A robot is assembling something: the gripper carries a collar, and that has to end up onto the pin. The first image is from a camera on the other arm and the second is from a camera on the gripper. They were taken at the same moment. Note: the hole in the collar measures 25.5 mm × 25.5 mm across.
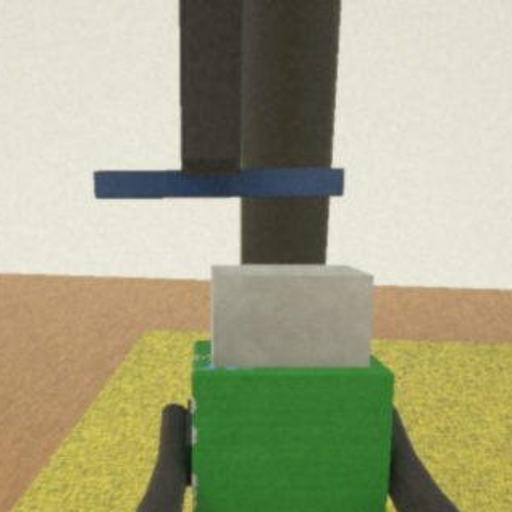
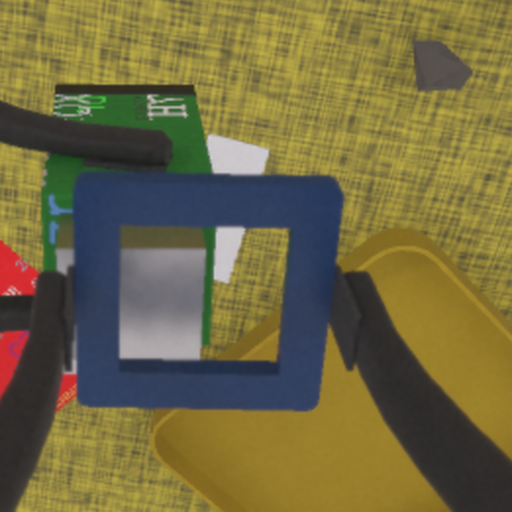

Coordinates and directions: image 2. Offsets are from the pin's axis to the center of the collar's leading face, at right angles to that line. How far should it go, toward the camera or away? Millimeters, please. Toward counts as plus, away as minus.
-10.2 mm
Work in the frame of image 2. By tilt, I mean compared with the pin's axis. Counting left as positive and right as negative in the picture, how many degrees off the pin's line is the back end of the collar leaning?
2.2°
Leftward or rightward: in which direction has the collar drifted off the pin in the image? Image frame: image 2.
Rightward
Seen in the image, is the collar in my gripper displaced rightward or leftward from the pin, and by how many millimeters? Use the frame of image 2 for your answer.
Rightward, 12.0 mm
